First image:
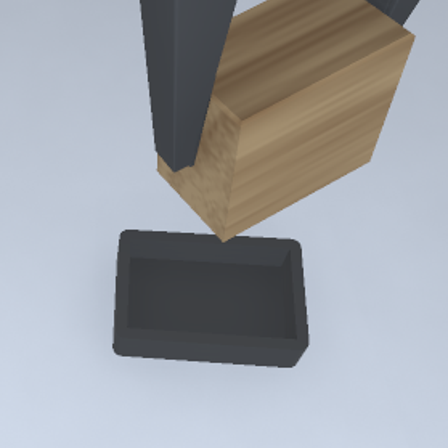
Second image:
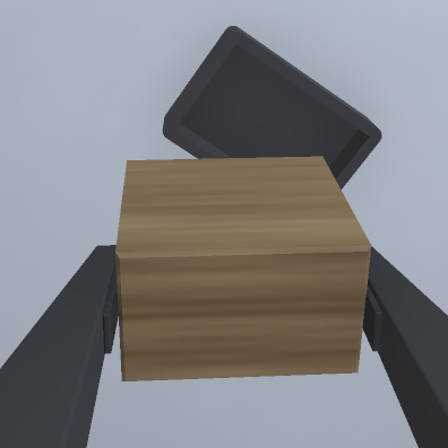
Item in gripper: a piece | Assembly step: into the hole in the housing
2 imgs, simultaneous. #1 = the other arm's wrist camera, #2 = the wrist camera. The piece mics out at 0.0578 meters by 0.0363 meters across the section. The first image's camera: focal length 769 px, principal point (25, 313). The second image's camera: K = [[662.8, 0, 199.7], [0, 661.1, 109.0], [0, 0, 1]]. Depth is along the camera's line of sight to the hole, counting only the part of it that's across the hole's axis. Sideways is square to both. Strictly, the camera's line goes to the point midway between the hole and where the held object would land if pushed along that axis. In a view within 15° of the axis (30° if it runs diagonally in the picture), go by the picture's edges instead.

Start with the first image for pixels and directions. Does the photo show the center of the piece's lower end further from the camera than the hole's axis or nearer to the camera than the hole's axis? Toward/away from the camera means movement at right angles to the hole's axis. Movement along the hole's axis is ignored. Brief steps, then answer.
The first image: leading end at (261, 168), hole at (210, 287)
The second image: leading end at (224, 211), hole at (272, 133)
Let g be the gap along the axis, d the offset away from the first image's camera, and s the offset to the right in the first image
s ≈ 2.6 mm
In the first image it looks 42.3 mm out along the axis: 0.52 g + 0.85 d - 0.01 s = 42.3
In the second image it looks -22.6 mm across the axis (right is positive): -0.97 d - 0.25 s = -22.6
Solving: g = 44.4 mm, d = 22.6 mm
So: further

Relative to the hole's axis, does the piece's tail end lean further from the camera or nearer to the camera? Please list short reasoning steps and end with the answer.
Leading end at (261, 168)
50 mm back along its center line: (285, 44)
If it were straight, that would be at (303, 52)
The difference has a component of 4.2 px further from the camera
At about 2.61 px/mm, that's 4.2 / 2.61 = 1.6 mm
Its tail end leans asin(1.6 / 50) = 2° that way, so its leading end points nearer to the camera
So: further

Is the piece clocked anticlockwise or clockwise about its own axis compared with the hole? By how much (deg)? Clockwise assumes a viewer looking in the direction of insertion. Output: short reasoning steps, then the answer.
Across its leading end, its midline runs from (229, 137) to (295, 201)
Matched to the hole, that would run from (258, 130) to (264, 208)
So it's rolled about 35° anticlockwise
So: anticlockwise, 35°
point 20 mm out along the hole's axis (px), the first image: (220, 258)
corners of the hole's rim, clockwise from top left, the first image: (130, 238), (290, 248), (296, 339), (127, 327)
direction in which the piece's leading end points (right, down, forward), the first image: [0.12, 0.53, 0.84]
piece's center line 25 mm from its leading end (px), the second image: (232, 256)
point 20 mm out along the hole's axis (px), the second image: (279, 150)
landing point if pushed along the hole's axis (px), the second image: (218, 164)
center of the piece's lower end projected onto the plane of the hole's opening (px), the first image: (234, 241)

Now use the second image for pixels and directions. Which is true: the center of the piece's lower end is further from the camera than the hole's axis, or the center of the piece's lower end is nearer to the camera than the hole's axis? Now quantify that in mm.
further, 6.5 mm

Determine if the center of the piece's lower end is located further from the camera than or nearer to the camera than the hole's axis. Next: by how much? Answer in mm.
further, 6.5 mm

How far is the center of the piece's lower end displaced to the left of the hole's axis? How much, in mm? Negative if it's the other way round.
21.9

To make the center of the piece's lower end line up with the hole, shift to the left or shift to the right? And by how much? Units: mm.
right, 21.9 mm
